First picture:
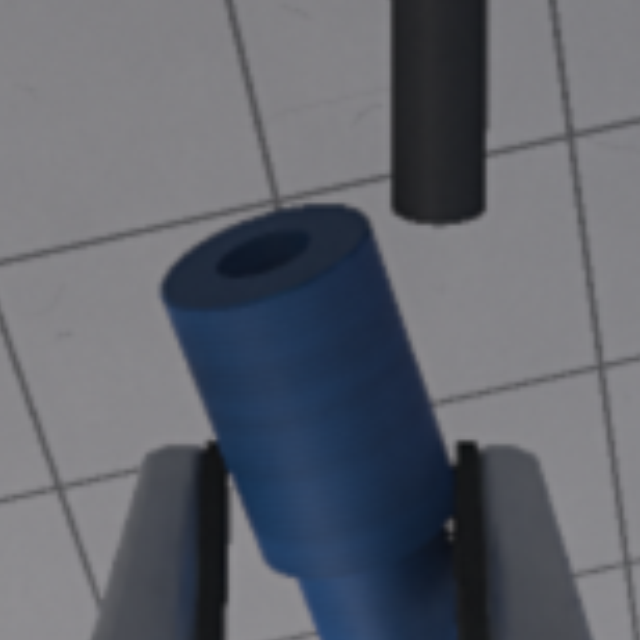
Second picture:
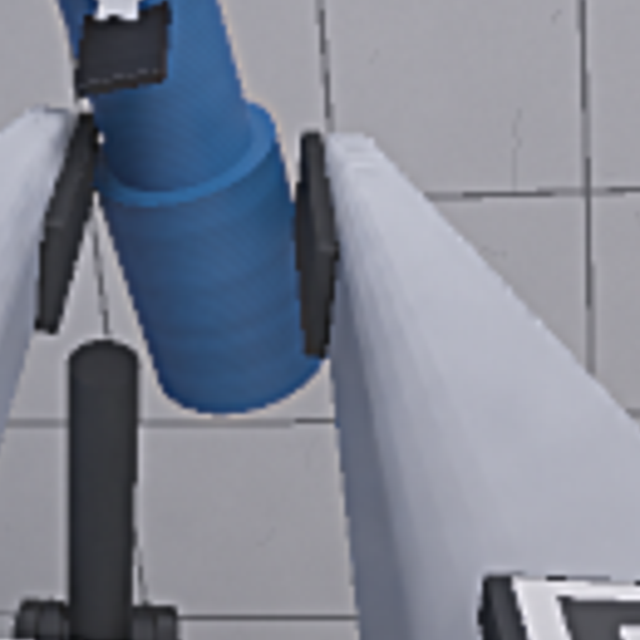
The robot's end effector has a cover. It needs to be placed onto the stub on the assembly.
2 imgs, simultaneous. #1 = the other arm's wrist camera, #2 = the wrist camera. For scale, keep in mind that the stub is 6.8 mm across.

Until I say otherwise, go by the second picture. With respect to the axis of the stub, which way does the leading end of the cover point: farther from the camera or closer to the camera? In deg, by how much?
0.0 degrees
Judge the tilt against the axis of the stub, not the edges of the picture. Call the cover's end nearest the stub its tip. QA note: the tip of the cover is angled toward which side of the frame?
Right
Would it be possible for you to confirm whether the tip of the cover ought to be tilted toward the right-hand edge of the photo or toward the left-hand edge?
It ought to be tilted toward the left-hand edge.
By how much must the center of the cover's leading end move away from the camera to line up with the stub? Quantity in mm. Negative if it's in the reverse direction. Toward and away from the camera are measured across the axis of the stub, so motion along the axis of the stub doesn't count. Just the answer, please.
1.5
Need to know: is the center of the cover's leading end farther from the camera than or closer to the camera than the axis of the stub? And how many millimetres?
closer, 1.5 mm
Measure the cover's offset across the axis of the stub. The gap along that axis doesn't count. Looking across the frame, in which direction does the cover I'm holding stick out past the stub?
To the right.
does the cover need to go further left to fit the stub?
yes
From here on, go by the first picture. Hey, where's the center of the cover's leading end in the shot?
(263, 253)
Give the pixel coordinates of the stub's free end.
(438, 207)
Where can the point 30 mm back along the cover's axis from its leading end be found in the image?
(386, 593)
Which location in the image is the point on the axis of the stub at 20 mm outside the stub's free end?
(437, 453)
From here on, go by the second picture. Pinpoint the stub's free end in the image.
(104, 363)
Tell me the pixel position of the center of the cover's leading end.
(243, 357)
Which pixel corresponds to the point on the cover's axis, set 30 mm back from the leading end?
(161, 78)
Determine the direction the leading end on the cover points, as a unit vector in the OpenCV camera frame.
[0.21, 0.82, 0.54]
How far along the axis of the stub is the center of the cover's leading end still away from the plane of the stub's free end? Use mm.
2.9 mm
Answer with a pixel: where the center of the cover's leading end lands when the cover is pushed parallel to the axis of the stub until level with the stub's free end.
(241, 381)
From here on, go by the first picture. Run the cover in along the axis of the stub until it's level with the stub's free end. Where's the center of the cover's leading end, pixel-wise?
(262, 215)
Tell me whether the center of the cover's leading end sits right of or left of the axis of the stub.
left
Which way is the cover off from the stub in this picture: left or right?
left
